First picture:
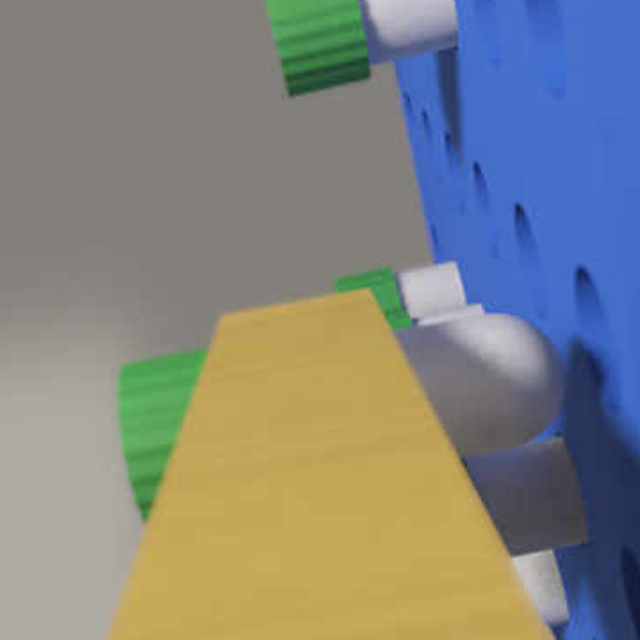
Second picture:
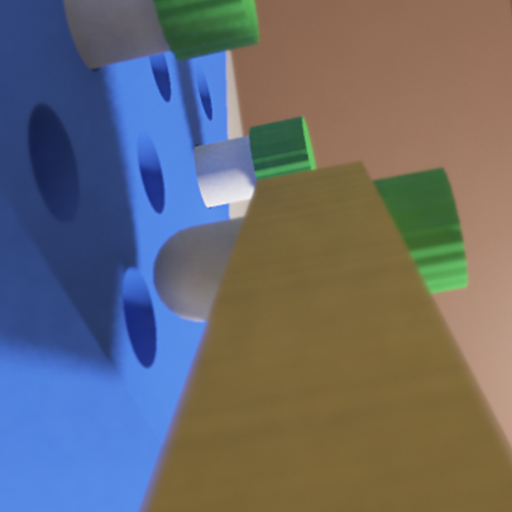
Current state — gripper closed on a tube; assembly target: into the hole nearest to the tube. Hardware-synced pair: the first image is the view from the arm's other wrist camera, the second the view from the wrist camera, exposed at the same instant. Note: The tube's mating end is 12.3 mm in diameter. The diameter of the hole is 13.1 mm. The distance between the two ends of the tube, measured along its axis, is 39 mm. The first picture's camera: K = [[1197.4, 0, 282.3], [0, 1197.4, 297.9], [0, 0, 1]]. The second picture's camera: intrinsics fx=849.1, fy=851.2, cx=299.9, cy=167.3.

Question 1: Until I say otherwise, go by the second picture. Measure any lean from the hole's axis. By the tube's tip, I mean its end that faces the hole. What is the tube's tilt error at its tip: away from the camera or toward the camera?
The tip is off by 2° toward the camera.

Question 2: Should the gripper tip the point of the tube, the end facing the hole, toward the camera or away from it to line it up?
Away from it

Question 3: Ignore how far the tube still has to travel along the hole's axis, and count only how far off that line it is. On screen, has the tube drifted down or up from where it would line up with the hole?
Up

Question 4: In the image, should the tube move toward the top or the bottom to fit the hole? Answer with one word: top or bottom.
bottom
